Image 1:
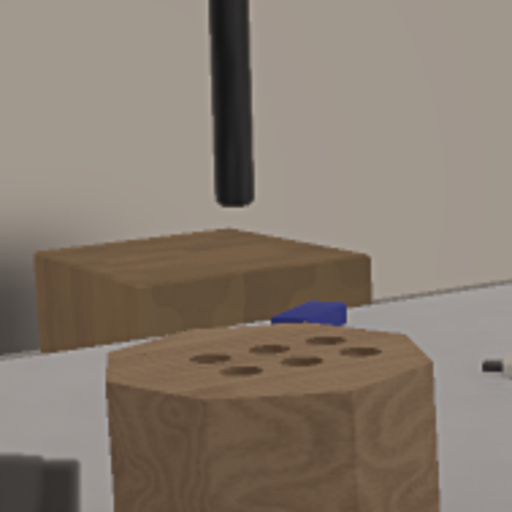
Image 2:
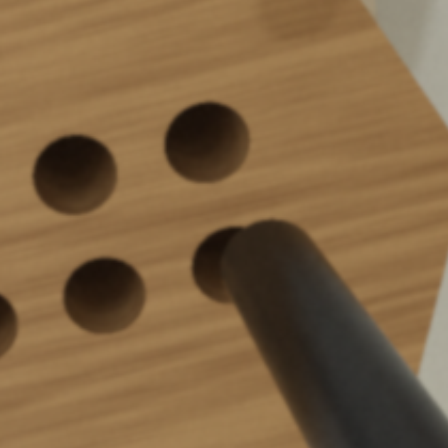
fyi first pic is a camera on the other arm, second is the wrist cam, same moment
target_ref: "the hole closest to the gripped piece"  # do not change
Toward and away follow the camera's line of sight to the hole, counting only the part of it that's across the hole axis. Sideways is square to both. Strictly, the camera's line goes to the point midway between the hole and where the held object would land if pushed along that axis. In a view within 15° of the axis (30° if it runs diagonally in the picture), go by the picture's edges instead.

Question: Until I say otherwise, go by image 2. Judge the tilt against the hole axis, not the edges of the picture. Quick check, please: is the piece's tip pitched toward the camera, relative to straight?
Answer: No

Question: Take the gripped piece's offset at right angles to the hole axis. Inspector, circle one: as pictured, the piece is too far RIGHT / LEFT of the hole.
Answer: Left

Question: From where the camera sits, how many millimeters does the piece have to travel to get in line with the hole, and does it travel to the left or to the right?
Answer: 1 mm, to the right
